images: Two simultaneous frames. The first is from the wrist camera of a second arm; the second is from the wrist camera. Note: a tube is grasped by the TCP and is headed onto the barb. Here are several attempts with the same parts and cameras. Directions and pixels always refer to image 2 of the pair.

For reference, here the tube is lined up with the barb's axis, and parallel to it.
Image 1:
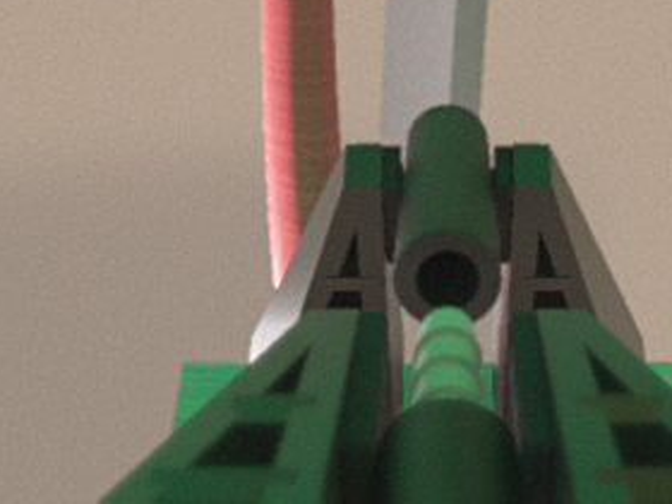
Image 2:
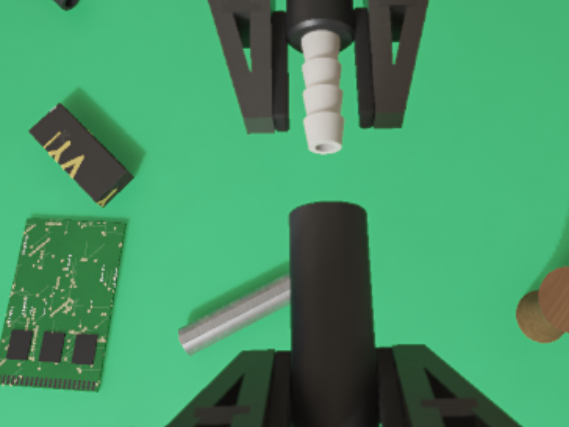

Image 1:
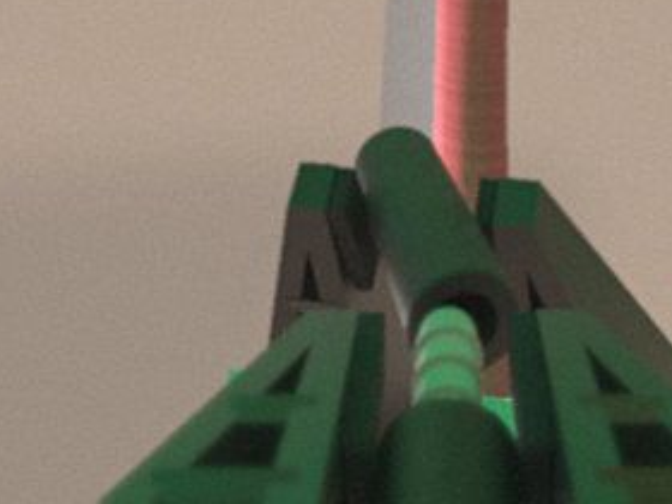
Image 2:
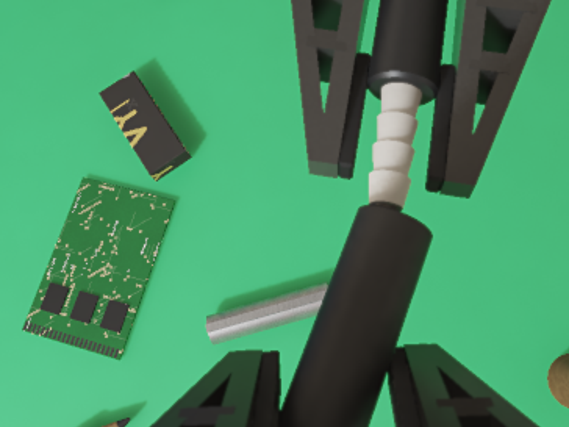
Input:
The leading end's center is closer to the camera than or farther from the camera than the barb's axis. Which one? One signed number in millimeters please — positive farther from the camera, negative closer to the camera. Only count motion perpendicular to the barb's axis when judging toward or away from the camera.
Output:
-0.3
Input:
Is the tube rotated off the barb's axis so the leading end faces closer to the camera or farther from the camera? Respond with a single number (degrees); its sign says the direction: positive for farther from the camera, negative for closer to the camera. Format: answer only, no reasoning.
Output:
0
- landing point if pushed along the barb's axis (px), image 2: (397,208)
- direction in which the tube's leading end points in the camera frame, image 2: [0.37, -0.85, 0.38]

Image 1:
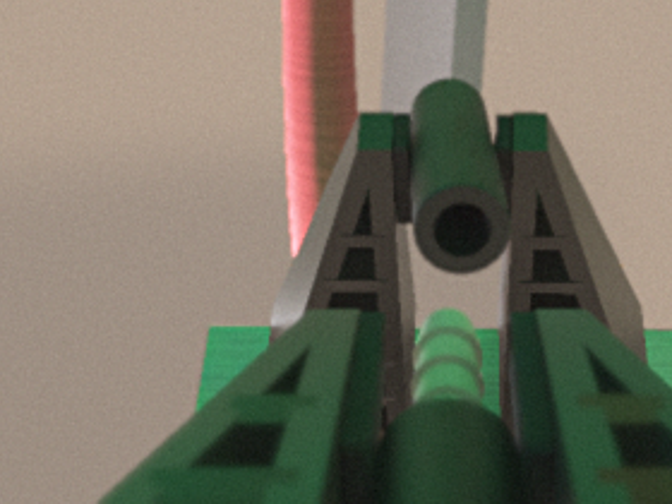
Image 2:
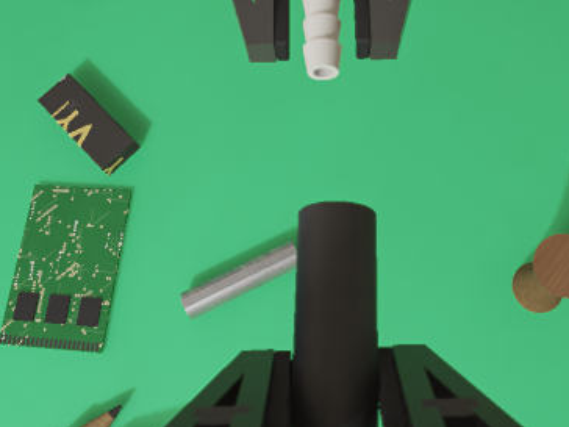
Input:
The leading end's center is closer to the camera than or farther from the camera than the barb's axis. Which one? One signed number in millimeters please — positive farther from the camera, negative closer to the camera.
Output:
-0.5
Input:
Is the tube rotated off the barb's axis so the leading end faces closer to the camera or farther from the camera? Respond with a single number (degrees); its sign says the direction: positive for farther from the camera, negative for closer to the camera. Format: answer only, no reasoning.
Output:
0
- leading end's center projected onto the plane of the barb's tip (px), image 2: (333,70)
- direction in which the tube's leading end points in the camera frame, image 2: [0.03, -0.90, 0.44]

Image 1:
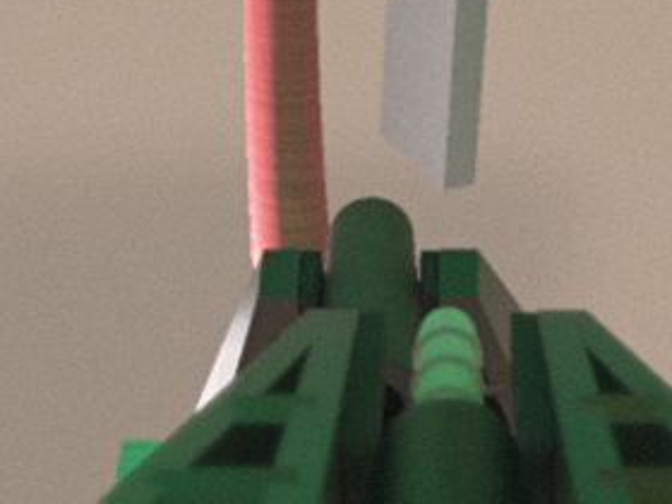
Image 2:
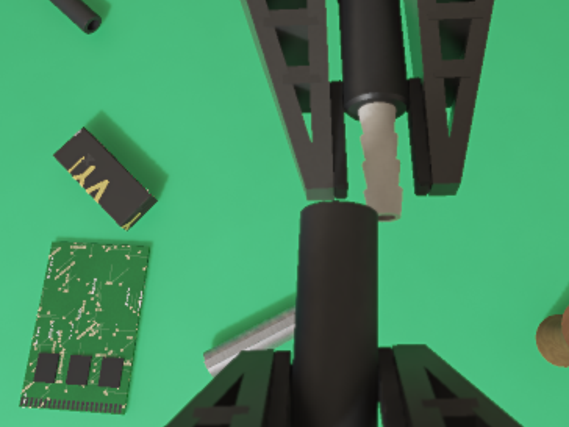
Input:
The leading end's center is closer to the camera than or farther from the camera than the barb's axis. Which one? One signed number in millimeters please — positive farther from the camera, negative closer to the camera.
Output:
-9.8
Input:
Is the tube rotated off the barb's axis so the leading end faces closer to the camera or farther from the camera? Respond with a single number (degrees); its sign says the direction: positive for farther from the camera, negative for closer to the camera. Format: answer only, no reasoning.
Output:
1
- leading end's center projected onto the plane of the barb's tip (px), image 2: (338,200)
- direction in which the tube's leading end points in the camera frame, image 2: [0.04, -0.89, 0.45]
